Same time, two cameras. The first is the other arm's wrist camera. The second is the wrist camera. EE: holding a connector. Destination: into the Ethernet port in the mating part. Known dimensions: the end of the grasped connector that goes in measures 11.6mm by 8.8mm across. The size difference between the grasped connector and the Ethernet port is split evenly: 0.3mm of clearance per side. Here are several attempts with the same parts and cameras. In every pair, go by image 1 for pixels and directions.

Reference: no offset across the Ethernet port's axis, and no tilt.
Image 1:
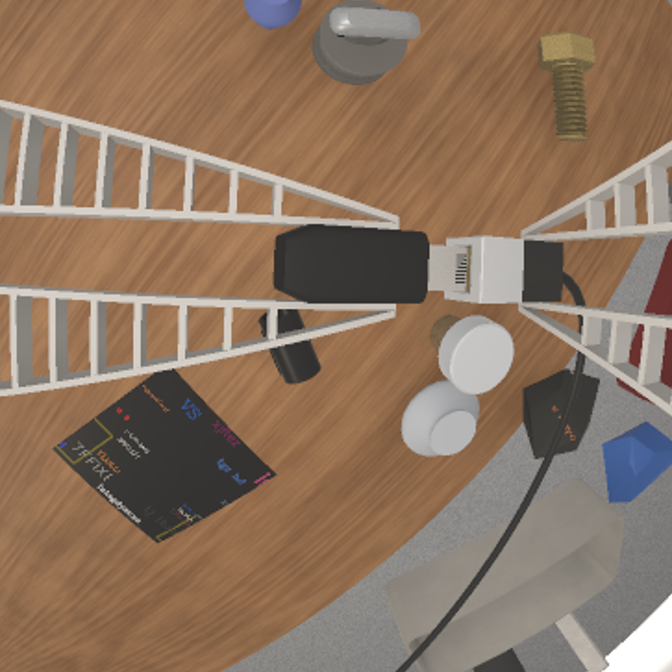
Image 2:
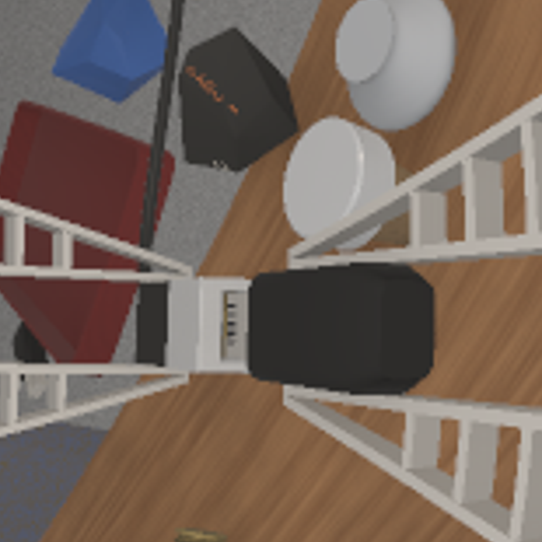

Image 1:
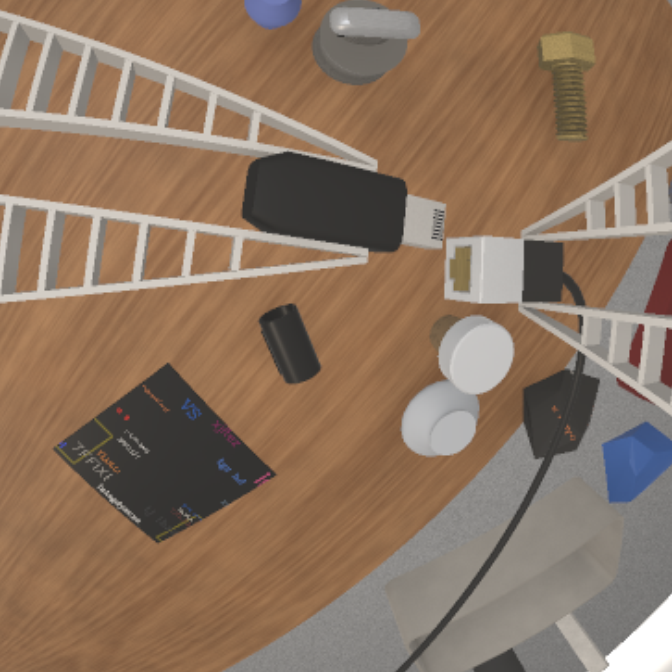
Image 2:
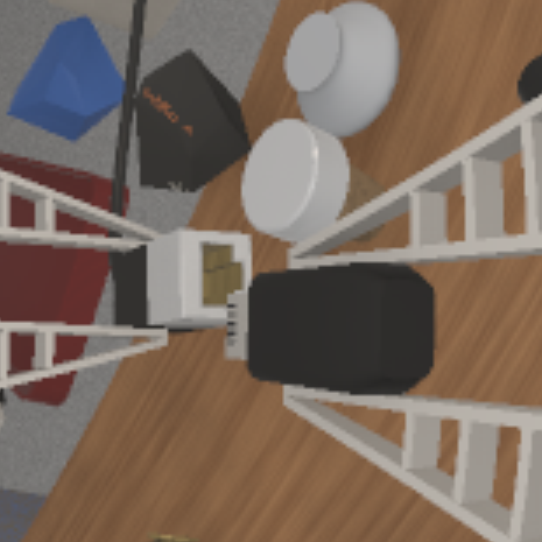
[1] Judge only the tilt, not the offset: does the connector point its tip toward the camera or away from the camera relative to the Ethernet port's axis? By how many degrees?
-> 4° away
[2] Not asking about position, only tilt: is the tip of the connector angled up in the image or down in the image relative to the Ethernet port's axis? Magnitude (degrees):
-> 6° down
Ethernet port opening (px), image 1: (462, 269)

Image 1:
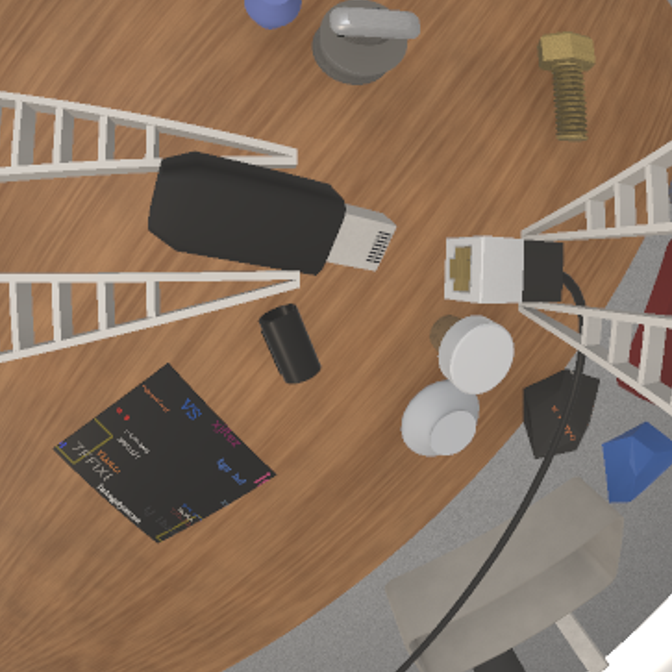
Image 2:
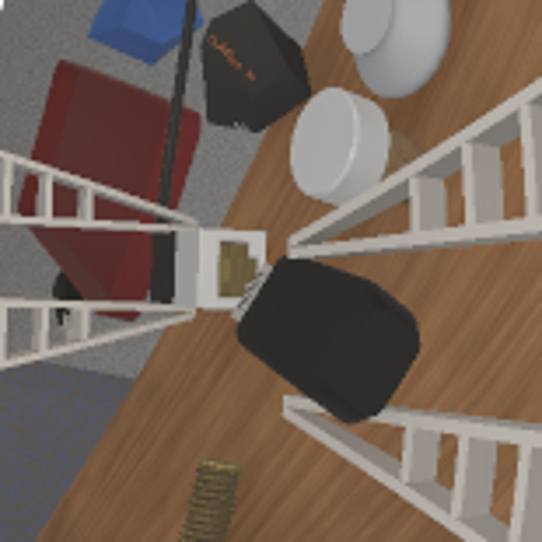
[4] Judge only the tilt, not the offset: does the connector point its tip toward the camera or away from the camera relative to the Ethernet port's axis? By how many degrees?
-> 6° away
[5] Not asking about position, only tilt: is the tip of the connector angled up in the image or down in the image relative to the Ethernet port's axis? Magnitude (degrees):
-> 8° down
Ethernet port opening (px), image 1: (462, 269)

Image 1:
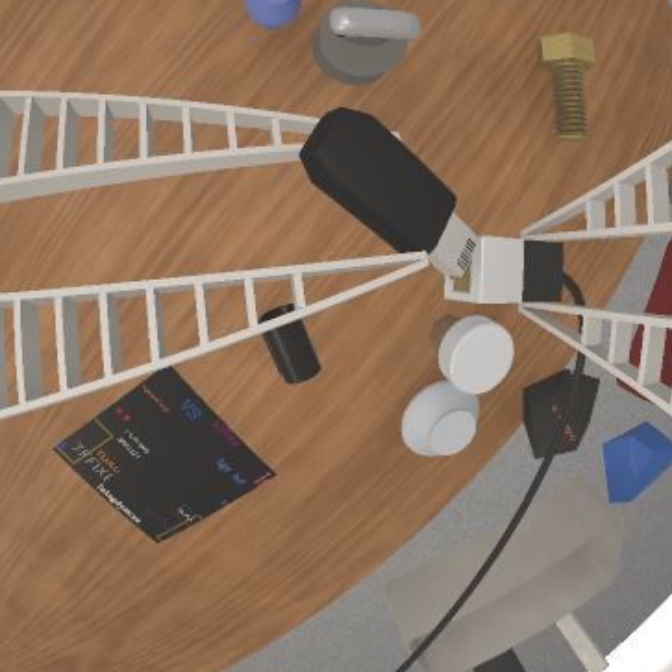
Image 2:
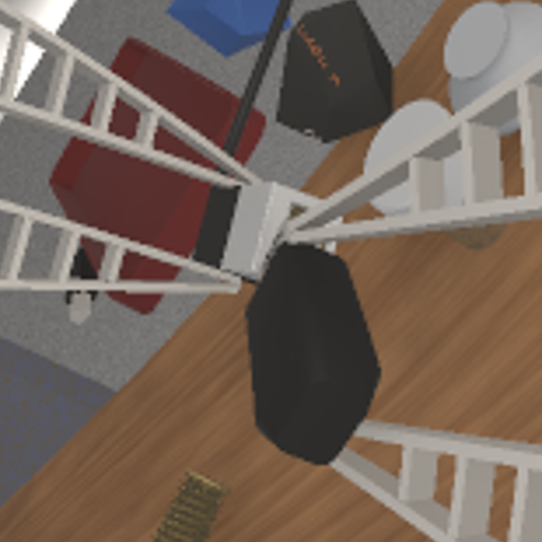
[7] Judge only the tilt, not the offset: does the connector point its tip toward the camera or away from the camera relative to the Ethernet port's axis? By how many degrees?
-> 10° away
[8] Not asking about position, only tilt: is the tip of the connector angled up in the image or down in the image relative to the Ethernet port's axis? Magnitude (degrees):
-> 29° down
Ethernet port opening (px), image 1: (462, 269)
